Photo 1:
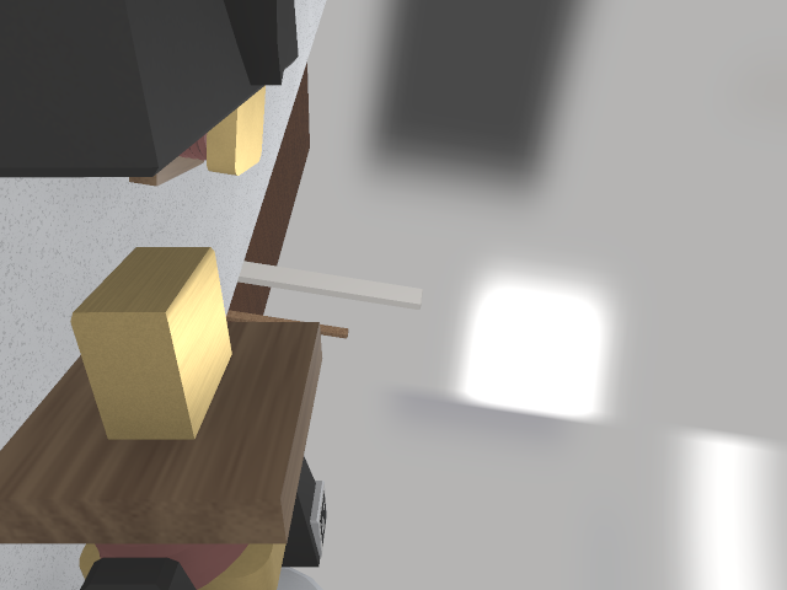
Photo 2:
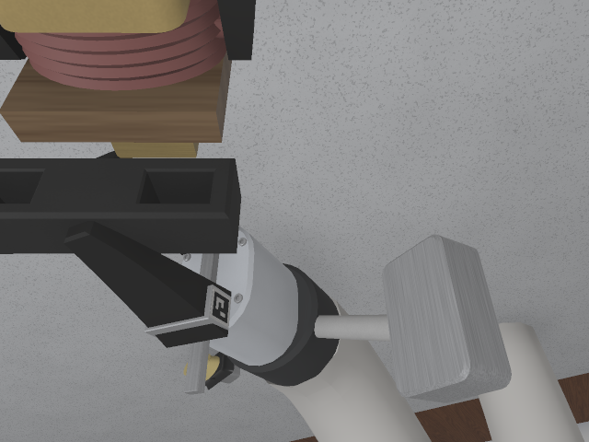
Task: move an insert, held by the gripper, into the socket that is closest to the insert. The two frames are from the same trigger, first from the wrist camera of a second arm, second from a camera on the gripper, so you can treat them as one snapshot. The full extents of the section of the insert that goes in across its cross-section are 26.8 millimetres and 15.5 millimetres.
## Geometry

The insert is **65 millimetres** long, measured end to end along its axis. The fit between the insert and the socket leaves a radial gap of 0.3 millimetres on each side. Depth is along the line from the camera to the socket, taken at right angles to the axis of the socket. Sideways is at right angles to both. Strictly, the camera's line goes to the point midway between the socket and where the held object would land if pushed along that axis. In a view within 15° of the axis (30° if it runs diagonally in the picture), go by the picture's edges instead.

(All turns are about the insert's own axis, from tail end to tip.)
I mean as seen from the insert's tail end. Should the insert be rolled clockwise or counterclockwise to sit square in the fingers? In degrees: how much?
0.0°
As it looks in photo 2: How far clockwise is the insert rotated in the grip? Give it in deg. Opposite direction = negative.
0.0
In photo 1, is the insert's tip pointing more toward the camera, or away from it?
Toward
